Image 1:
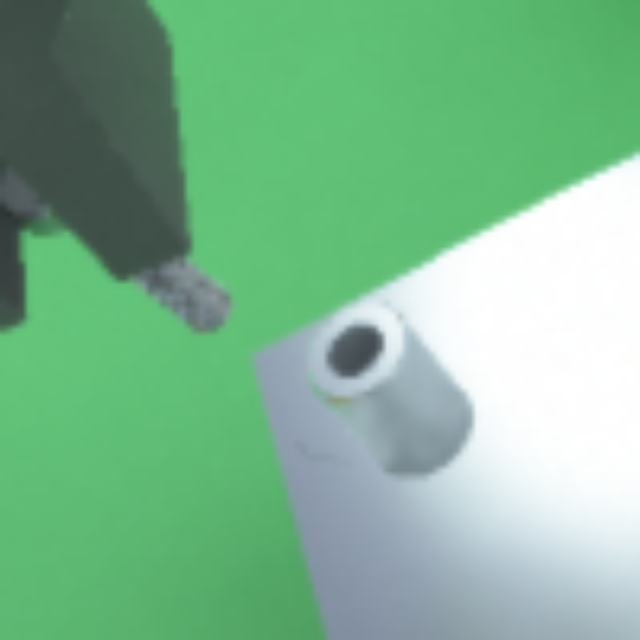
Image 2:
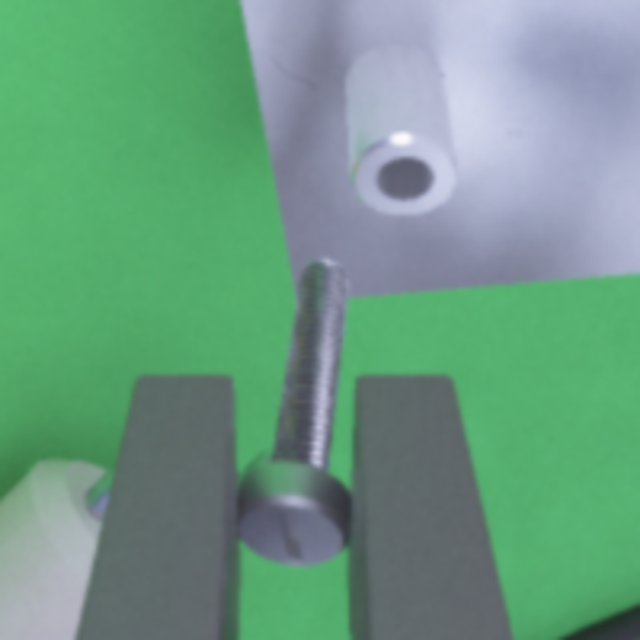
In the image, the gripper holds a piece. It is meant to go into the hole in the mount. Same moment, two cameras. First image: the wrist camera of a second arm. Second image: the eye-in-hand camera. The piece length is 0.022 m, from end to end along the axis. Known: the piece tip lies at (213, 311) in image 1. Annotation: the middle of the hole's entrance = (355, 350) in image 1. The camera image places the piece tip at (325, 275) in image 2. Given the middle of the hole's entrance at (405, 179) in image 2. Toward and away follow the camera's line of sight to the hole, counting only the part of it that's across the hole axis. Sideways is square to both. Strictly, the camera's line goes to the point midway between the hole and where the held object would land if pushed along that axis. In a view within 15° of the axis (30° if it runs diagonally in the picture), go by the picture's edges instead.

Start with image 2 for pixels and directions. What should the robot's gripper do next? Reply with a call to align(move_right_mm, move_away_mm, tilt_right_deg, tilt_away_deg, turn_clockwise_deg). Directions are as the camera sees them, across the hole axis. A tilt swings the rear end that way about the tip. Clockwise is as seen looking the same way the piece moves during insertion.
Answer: align(7.1, 0.5, 7, 0, 0)
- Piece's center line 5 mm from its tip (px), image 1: (175, 281)
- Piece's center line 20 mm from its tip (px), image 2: (294, 508)
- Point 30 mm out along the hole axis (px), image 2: (439, 495)
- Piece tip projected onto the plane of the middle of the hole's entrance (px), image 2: (323, 179)
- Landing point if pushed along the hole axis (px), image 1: (277, 381)
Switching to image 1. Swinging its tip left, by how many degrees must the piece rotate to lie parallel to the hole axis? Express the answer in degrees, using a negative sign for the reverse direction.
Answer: 7
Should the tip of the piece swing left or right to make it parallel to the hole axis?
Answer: Left
